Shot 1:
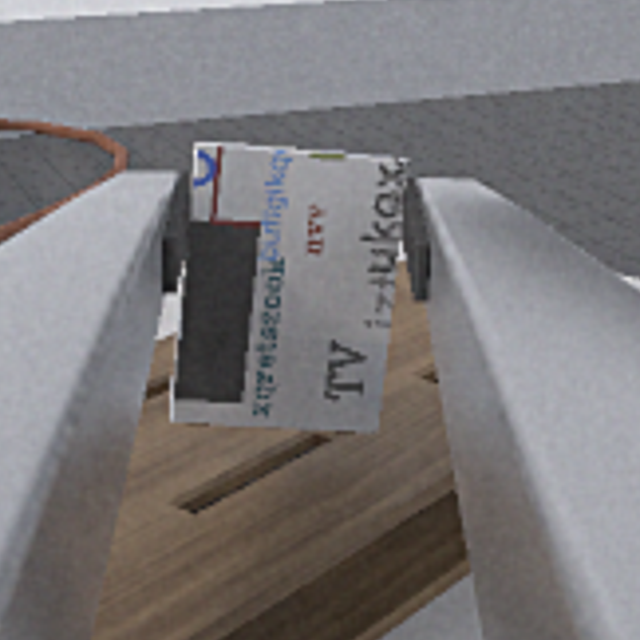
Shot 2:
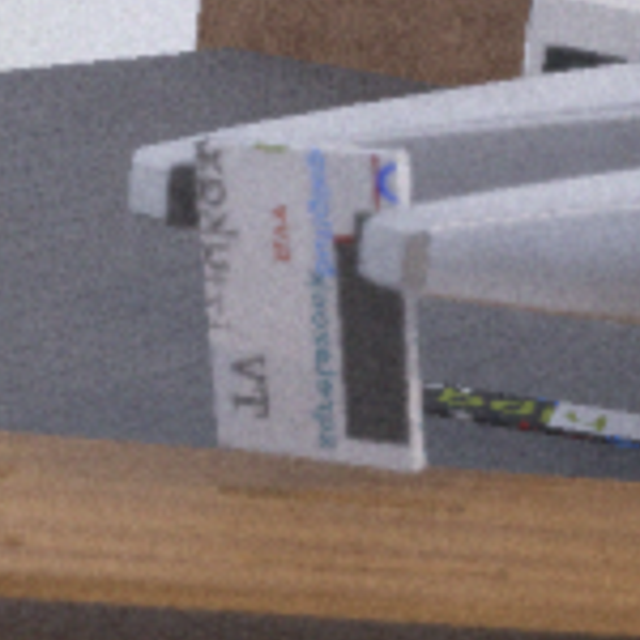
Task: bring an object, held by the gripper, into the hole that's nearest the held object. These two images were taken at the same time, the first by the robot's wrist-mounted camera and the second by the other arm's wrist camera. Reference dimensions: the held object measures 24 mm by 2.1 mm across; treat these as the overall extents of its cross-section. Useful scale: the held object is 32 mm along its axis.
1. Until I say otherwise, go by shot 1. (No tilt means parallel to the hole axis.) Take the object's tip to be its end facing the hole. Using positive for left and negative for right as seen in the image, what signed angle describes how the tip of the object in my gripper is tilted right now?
5°

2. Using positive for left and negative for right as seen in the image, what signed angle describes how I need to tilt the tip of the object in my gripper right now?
-5°

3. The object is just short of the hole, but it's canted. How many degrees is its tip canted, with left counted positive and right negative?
+5°

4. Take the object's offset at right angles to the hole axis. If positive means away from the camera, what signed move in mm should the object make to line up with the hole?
-2.0 mm

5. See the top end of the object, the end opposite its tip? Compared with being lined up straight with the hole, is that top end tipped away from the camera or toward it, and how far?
Away from the camera, 7 degrees.

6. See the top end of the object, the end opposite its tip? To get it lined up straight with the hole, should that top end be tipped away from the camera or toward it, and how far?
Toward the camera, 7 degrees.

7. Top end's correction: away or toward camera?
toward

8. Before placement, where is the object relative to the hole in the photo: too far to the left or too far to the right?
It's too far to the right.

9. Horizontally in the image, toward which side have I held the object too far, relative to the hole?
The right.

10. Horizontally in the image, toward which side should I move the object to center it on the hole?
The left.

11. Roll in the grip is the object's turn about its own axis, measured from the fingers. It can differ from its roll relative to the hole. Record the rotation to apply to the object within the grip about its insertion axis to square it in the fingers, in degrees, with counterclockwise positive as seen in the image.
-11°

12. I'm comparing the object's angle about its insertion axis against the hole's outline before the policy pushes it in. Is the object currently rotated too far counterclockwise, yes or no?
No.

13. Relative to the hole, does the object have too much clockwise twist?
Yes.
